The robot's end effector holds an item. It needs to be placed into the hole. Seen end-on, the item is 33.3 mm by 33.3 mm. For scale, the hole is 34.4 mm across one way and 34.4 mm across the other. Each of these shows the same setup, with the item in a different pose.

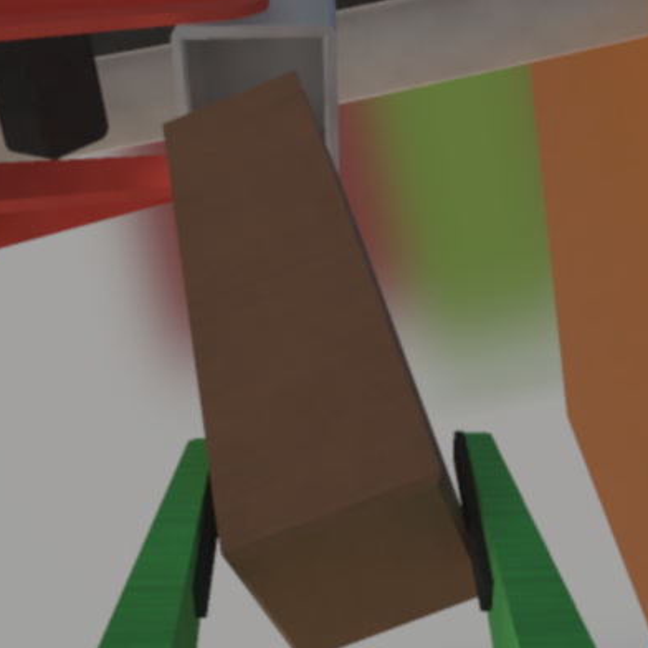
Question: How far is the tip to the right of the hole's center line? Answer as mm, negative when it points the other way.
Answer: 1.1
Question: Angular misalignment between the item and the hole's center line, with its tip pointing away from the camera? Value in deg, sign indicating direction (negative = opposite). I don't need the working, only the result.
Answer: -9
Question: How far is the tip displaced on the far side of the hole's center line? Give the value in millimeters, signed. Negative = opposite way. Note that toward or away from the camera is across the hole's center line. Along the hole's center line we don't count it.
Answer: 4.7
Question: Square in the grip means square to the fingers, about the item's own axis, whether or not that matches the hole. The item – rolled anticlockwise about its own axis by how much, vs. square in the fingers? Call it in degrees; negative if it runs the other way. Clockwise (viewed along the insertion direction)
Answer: 18
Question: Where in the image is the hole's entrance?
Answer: [257, 106]

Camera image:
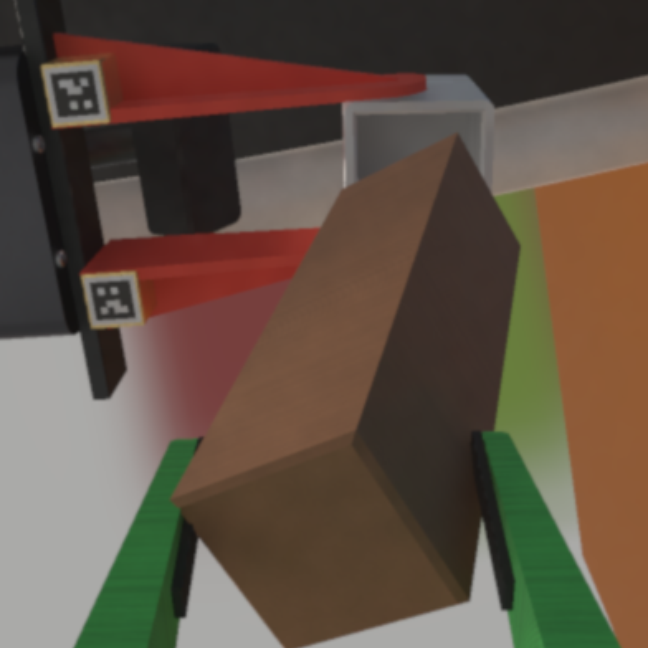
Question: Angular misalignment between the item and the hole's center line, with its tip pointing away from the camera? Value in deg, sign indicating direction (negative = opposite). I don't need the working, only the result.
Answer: -3
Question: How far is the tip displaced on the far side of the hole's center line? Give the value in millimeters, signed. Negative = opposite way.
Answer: 2.6
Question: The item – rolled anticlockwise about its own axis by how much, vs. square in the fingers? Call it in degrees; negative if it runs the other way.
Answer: 30
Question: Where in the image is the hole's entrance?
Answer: [419, 175]

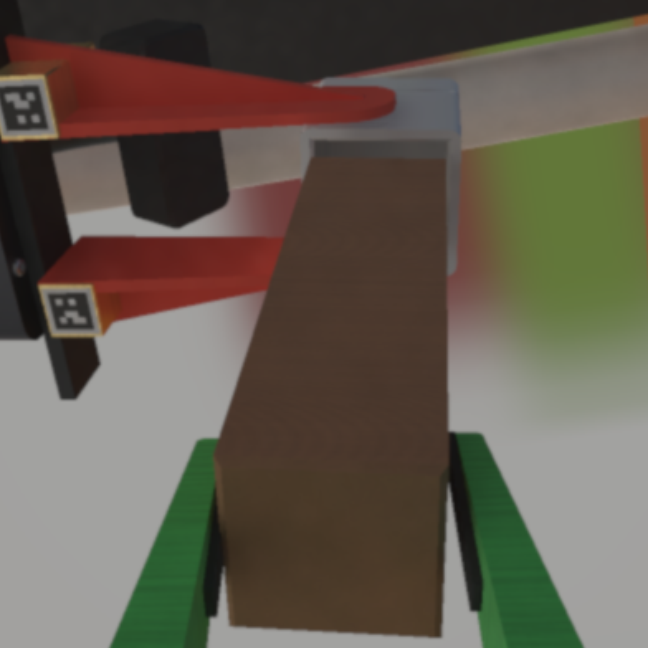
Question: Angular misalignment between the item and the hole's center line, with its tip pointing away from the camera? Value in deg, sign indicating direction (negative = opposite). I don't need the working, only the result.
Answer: 0
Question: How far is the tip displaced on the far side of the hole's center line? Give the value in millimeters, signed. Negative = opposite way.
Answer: -0.3
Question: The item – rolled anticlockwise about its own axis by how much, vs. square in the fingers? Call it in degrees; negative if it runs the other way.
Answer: 0
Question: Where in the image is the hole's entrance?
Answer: [380, 204]

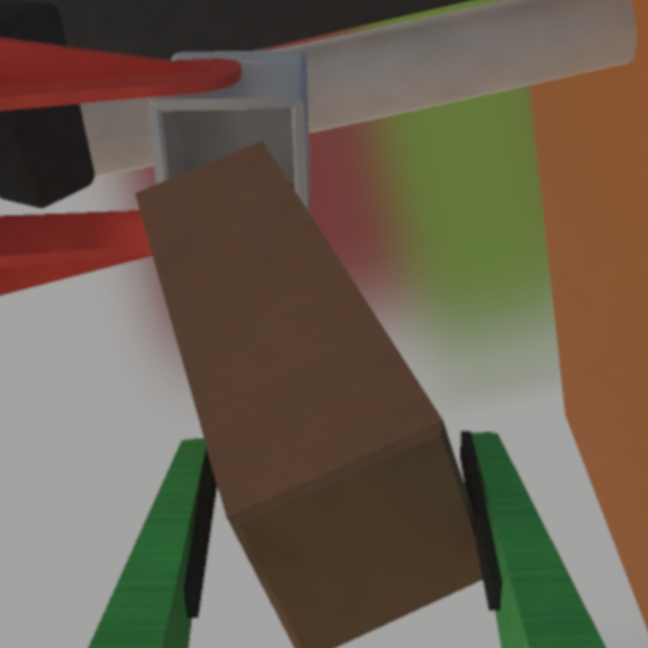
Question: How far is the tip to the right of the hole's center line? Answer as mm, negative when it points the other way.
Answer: 0.7
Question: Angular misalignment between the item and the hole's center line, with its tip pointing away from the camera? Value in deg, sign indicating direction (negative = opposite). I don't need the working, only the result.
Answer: 4
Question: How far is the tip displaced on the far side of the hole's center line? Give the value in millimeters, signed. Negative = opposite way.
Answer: 2.9
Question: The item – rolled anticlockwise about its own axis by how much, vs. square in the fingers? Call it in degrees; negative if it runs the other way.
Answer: 17
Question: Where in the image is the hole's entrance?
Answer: [230, 172]

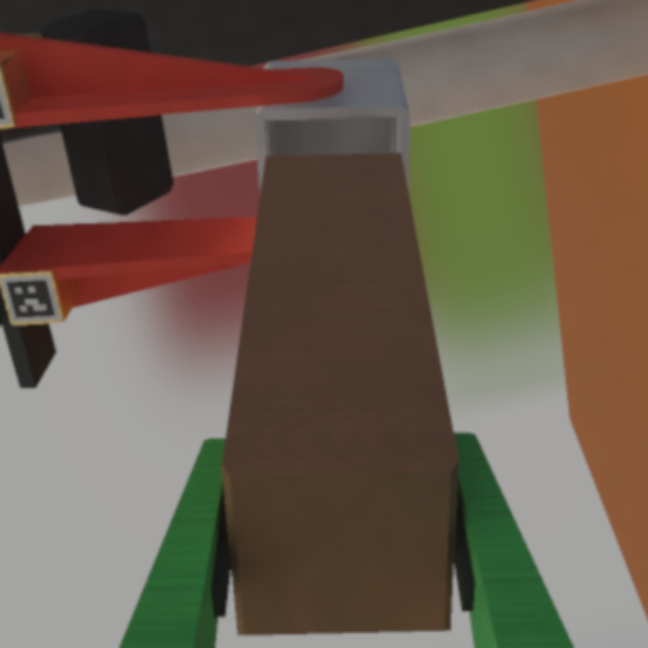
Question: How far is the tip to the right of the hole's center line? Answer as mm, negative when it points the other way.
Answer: 0.0
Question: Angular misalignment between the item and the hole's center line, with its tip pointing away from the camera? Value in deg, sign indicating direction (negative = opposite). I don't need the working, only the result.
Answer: 0
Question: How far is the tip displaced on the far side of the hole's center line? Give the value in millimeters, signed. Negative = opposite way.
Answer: 0.0
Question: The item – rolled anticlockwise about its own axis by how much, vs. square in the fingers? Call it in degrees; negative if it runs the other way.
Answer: 0
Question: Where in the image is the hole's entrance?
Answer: [334, 180]

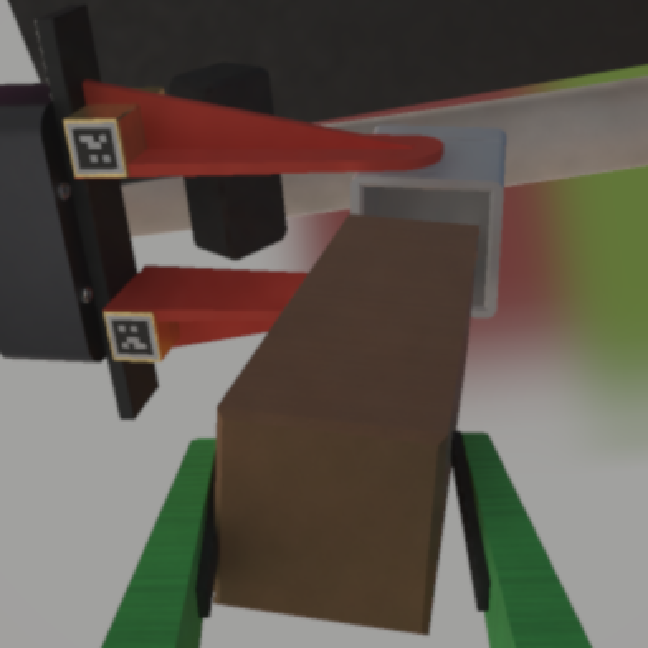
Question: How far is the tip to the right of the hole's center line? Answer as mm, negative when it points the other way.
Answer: -2.0
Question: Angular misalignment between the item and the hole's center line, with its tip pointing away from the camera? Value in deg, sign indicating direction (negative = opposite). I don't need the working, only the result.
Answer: 9
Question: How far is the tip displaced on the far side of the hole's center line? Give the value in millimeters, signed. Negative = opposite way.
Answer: 0.7
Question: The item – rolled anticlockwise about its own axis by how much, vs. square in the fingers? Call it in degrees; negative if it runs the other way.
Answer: -4
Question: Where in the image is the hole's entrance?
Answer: [424, 248]

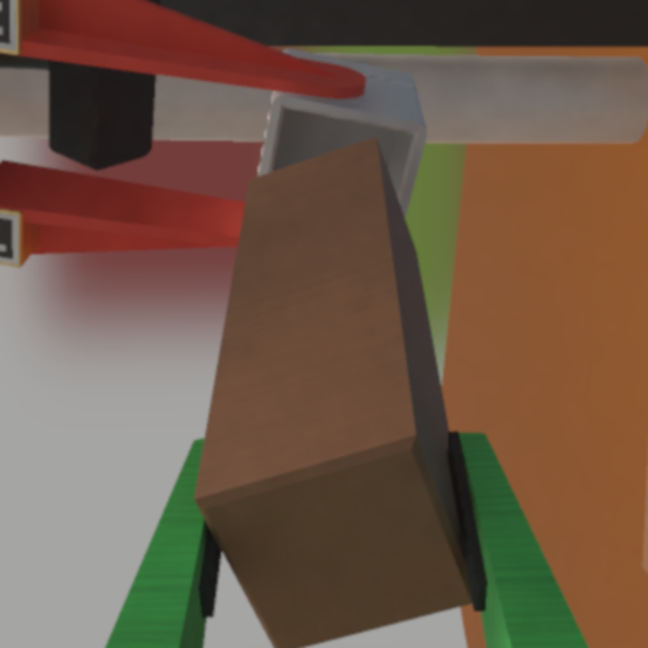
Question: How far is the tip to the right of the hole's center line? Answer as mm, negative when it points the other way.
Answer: -0.4
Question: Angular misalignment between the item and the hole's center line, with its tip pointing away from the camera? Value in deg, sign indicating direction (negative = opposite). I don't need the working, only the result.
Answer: 0
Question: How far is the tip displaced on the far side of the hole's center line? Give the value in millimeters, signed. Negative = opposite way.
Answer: 2.2
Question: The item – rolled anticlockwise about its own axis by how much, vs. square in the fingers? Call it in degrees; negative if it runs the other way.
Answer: 18
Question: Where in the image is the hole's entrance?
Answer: [335, 182]

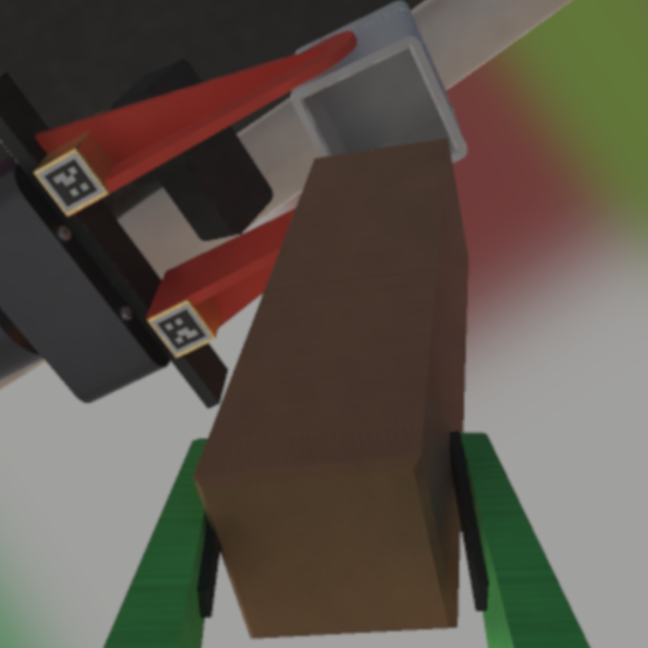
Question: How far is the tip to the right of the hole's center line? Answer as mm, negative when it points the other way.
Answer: 0.2
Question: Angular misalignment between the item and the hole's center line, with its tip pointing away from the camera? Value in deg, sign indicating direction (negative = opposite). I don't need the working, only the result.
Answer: 0
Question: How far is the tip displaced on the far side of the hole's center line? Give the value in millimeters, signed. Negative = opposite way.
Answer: 2.9
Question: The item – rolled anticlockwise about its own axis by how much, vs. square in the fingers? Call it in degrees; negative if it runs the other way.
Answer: 11
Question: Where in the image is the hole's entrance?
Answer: [380, 125]
